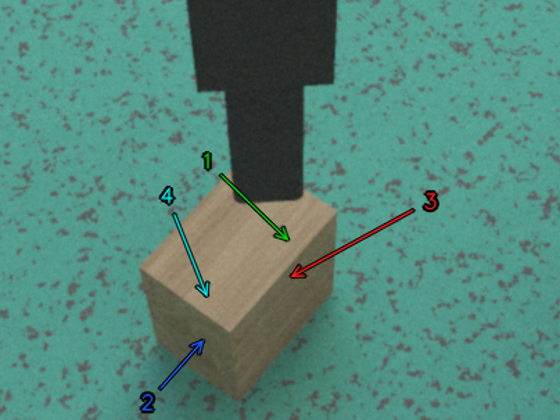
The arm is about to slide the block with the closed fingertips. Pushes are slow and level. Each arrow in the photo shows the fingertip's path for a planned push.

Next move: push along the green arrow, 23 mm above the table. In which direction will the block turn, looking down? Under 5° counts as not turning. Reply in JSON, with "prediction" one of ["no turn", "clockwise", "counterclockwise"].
{"prediction": "clockwise"}
